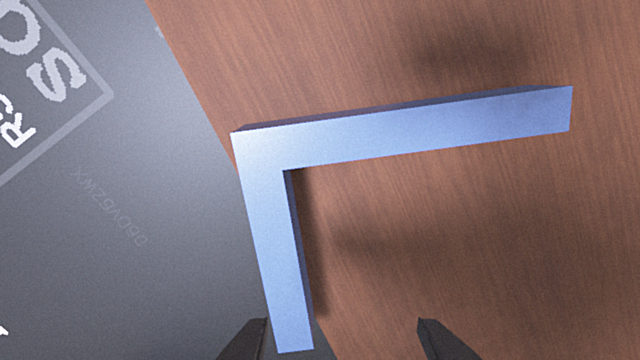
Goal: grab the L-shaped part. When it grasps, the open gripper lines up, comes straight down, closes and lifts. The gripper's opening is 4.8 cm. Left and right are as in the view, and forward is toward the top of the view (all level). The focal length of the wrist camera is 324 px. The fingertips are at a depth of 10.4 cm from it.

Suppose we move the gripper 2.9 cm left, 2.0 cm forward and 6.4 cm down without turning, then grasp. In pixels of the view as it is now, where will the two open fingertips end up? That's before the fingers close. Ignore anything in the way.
(224, 197) and (322, 198)

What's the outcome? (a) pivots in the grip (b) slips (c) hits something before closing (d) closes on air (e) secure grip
e
